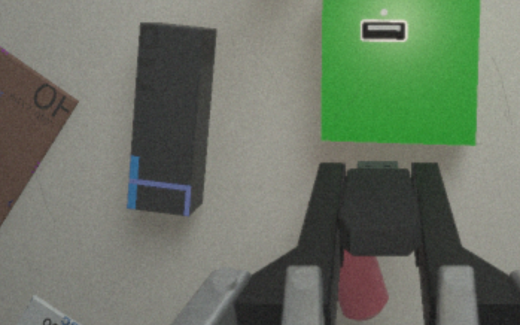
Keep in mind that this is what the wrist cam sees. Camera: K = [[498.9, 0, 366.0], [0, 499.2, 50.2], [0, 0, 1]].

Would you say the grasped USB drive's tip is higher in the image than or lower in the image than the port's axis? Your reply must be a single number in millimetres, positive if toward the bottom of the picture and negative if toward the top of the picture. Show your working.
Tip at x=377, y=168, port at x=383, y=30
Gap along the axis ≈ 2.4 mm
Pushed straight in, it lands at x=377, y=165
Its miss has a component of 135.0 px toward the bottom of the picture
Scale that way ≈ 3.32 px/mm
Offset = 135.0 / 3.32 = 40.7 mm
Final answer: +40.7

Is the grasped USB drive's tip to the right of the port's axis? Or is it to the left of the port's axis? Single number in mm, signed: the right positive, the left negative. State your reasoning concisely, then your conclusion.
Tip at x=377, y=168, port at x=383, y=30
Gap along the axis ≈ 2.4 mm
Pushed straight in, it lands at x=377, y=165
Its miss has a component of 5.7 px to the left
Scale that way ≈ 3.34 px/mm
Offset = 5.7 / 3.34 = 1.7 mm
Final answer: -1.7

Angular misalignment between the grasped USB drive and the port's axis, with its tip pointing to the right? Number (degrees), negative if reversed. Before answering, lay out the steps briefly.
Tip at x=377, y=168
50 mm back along its center line: x=380, y=243
If it were straight, that would be at x=367, y=243
The difference has a component of 13.4 px to the right
At about 5.07 px/mm, that's 13.4 / 5.07 = 2.6 mm
Its tail end leans asin(2.6 / 50) = 3° that way, so its tip points to the left
Final answer: -3
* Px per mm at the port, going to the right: 3.4
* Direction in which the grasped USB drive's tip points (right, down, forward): [0.01, -0.06, 1.00]
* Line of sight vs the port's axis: 2 deg
